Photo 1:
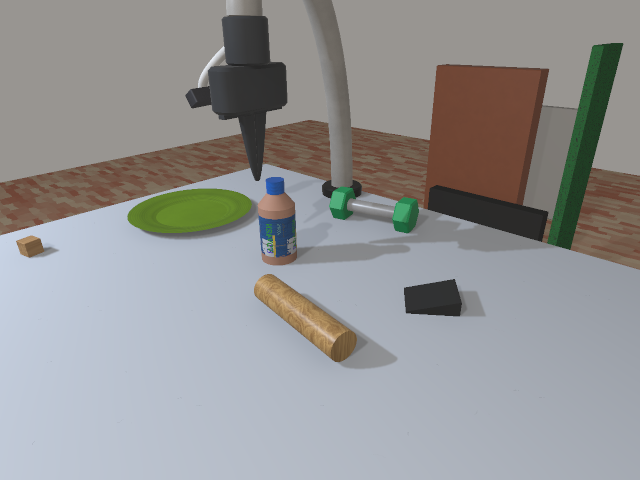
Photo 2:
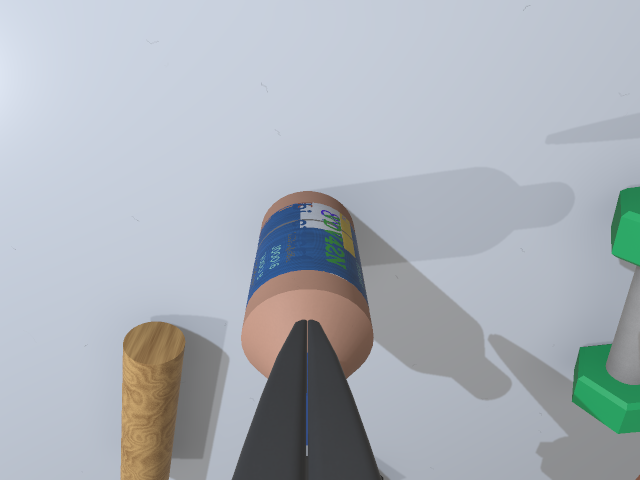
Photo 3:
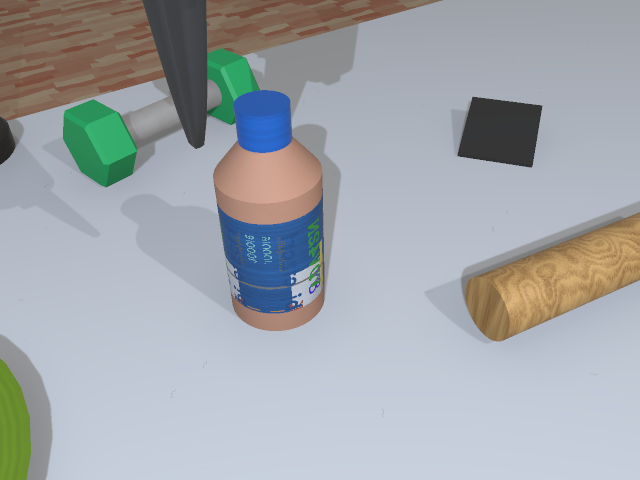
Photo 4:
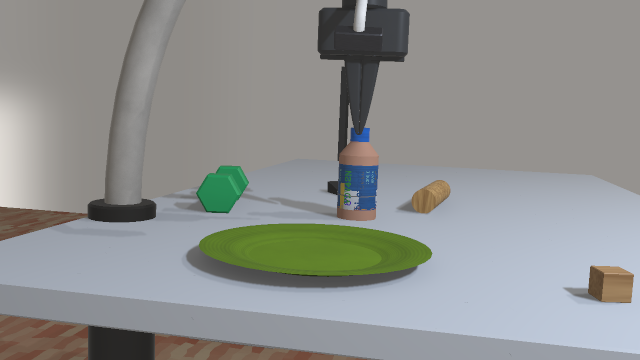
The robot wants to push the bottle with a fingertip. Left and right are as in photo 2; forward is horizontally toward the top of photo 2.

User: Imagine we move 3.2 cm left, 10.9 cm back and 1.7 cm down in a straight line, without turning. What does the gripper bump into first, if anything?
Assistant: The bottle
